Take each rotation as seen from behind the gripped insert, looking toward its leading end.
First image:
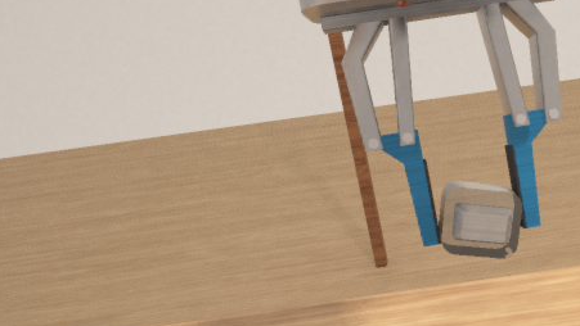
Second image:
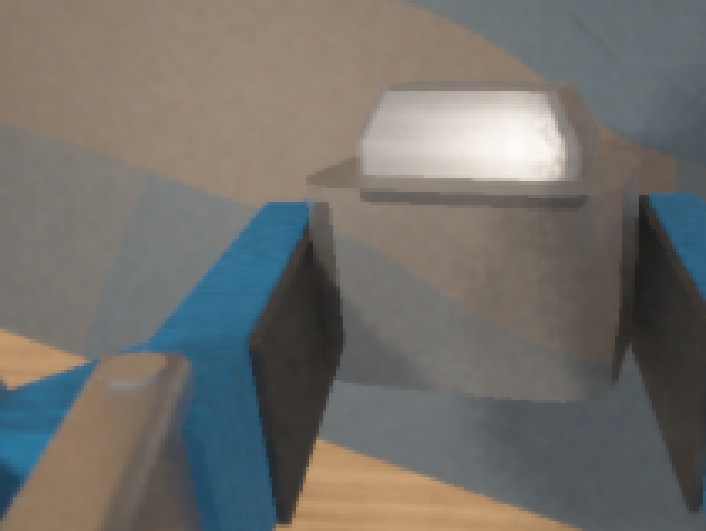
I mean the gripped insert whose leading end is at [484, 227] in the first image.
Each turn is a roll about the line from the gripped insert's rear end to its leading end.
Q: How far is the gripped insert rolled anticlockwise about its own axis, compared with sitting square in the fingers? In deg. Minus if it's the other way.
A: 16
